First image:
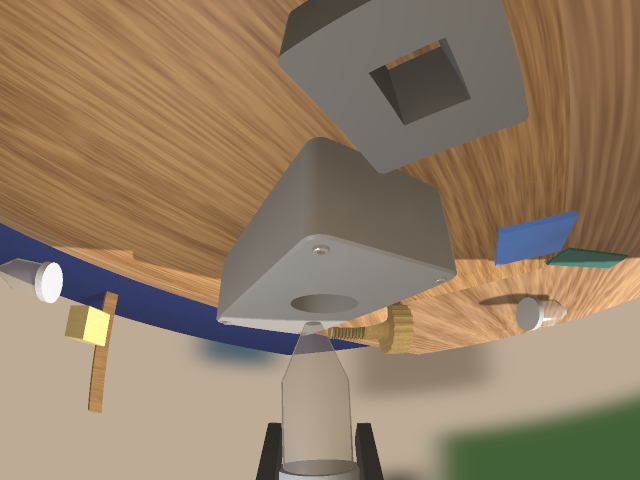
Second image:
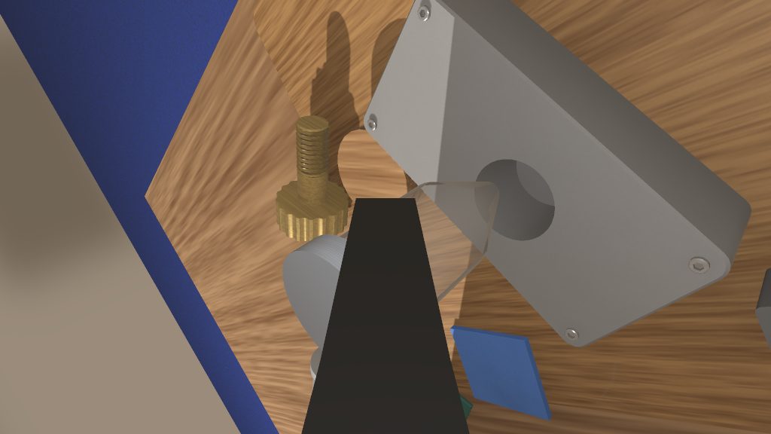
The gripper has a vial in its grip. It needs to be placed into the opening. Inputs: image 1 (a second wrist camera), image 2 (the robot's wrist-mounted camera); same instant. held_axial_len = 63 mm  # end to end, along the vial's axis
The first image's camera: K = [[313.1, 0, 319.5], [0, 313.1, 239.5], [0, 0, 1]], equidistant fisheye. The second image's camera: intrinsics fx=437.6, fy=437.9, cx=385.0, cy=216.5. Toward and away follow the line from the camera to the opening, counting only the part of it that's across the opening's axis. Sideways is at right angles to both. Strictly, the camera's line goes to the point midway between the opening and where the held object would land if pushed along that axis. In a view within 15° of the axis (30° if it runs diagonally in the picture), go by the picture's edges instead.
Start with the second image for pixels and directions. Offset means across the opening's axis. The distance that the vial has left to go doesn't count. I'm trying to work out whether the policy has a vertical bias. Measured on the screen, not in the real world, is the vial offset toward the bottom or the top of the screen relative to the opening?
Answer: Top
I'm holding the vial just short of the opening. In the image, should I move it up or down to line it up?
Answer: down
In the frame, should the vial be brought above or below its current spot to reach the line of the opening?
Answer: Below
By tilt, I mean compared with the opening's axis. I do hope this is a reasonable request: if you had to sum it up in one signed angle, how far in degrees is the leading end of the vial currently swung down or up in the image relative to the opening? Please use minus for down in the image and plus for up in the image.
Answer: +2°
